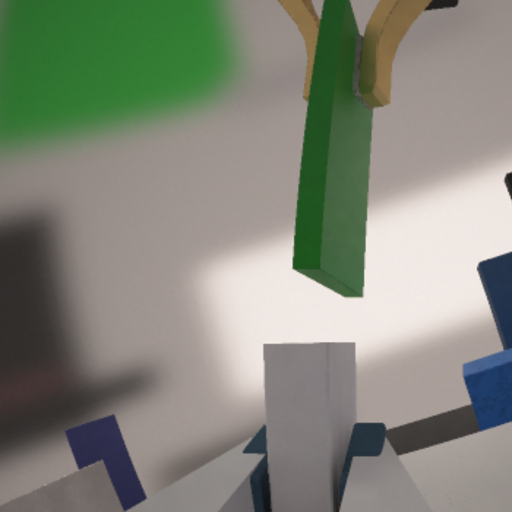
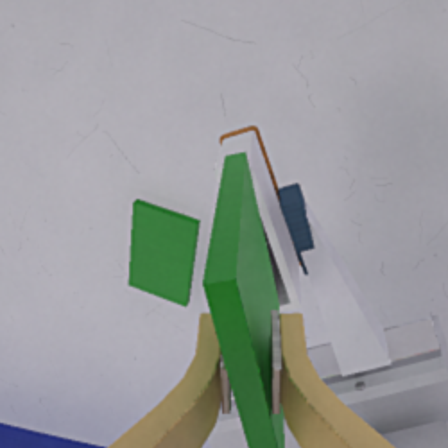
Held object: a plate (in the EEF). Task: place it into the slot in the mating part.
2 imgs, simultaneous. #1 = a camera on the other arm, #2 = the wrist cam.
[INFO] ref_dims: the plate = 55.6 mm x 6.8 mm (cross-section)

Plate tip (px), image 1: (334, 286)
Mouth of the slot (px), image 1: (320, 342)
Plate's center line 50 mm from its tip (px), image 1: (344, 132)
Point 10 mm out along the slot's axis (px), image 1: (320, 305)
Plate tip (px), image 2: (253, 232)
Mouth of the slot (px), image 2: (259, 242)
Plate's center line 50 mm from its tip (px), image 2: (251, 307)
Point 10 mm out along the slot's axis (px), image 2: (258, 254)
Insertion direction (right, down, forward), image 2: [0.05, -0.49, 0.87]
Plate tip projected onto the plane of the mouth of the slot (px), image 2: (255, 212)
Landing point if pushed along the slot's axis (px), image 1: (335, 342)
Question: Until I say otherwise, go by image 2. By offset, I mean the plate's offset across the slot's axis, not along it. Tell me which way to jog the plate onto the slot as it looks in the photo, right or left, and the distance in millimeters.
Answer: Right, 2.4 millimeters
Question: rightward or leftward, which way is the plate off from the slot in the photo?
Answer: leftward
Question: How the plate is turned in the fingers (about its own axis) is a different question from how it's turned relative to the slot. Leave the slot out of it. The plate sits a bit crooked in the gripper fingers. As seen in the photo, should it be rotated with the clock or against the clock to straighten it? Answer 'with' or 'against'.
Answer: with
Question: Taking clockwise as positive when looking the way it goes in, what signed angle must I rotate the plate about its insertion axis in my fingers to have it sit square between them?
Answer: 12°
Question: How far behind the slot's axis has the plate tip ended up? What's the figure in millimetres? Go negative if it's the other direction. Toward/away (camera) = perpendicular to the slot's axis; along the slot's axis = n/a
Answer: -11.5
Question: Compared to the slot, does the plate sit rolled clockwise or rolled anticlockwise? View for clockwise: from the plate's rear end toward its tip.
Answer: Clockwise
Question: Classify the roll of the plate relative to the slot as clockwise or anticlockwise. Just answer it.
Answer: Clockwise
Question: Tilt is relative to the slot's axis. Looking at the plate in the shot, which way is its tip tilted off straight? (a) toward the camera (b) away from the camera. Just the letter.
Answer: b
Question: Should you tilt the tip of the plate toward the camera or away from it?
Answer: toward
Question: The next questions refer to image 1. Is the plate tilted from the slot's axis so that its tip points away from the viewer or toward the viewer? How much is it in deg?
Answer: Toward, 1°
